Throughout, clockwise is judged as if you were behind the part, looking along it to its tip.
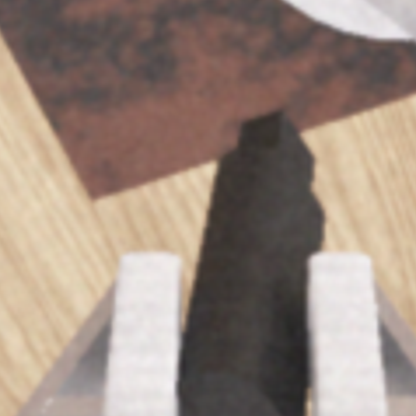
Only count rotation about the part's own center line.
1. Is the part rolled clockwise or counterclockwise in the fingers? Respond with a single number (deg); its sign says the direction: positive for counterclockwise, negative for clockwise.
+29
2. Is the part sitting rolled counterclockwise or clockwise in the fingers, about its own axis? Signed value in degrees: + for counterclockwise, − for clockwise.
+29
